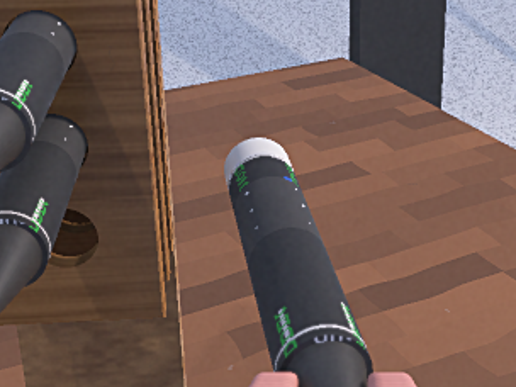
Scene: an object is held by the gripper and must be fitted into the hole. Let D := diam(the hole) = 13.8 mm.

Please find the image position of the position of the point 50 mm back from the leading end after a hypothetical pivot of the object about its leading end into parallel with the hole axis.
(263, 307)

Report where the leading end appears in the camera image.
(256, 166)

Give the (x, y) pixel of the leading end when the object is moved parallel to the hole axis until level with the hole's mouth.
(255, 152)

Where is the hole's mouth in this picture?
(64, 238)

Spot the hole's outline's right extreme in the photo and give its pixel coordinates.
(98, 242)

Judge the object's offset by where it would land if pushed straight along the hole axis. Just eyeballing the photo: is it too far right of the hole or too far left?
It's too far right.

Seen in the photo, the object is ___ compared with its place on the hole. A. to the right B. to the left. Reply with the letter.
A

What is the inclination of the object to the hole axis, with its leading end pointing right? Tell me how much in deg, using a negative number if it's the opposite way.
-6

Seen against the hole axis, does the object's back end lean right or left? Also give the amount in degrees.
Right, 6°

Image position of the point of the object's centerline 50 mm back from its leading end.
(300, 299)

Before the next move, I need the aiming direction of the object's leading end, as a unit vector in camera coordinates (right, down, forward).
[-0.20, -0.38, 0.90]

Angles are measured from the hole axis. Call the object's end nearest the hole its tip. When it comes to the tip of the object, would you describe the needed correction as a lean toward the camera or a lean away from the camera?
Toward

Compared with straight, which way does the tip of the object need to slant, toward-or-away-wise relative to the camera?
Toward the camera

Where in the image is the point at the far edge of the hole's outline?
(60, 267)

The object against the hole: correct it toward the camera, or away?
away

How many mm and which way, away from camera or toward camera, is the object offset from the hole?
25.4 mm toward the camera.

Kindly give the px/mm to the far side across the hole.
4.3
